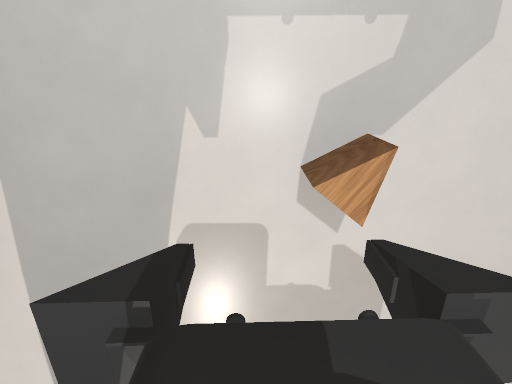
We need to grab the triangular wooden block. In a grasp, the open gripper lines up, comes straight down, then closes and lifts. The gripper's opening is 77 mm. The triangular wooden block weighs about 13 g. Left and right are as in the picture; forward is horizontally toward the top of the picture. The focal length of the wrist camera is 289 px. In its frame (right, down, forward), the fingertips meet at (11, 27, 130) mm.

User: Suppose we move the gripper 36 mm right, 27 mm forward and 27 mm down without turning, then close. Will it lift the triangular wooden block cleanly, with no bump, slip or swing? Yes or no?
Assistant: Yes
